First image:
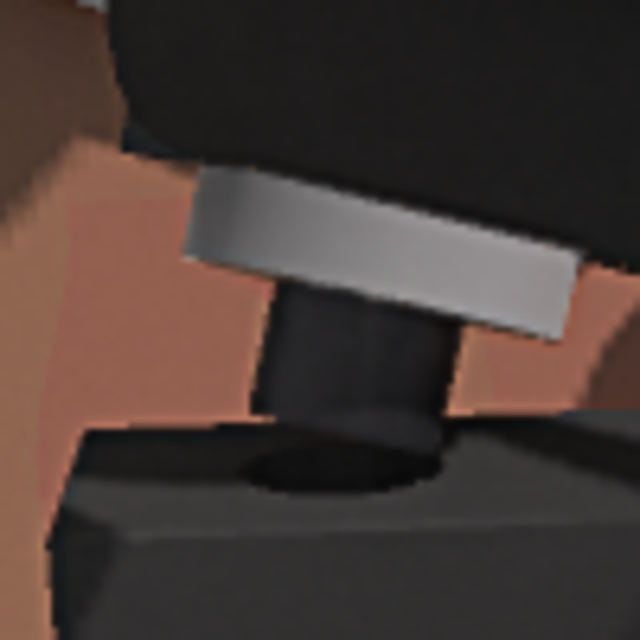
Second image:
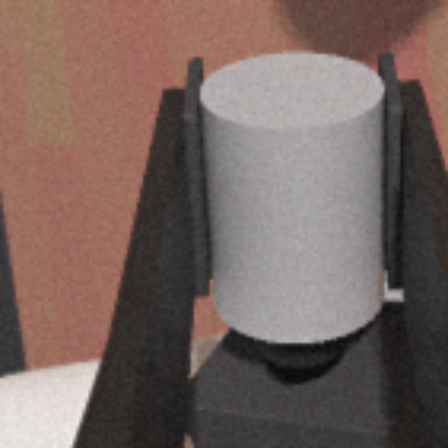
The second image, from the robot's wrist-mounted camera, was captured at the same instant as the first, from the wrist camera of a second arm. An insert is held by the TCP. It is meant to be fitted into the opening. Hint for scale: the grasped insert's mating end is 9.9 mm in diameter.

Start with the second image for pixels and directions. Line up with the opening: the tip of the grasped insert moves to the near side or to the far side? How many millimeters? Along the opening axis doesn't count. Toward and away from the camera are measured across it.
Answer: 0.3 mm to the far side
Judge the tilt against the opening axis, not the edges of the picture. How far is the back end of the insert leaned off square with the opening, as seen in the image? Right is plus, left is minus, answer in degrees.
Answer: 20°
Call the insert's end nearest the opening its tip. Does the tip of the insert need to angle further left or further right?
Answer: Further right
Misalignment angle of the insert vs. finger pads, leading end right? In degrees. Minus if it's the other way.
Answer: 0
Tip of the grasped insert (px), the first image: (341, 434)
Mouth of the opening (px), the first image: (341, 468)
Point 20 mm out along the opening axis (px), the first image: (325, 65)
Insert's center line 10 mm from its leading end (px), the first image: (384, 238)
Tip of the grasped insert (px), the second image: (300, 344)
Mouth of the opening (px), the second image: (306, 354)
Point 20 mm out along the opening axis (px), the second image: (242, 221)
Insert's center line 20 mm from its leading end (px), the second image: (295, 195)
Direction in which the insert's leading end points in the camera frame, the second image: [0.03, 0.87, 0.49]
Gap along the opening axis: 1.8 mm
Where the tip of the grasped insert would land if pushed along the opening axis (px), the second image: (305, 355)
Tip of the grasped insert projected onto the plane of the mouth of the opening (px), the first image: (343, 469)
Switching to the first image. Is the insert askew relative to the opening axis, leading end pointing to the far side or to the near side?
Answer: Near side
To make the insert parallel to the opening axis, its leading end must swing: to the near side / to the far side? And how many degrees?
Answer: 13° to the far side
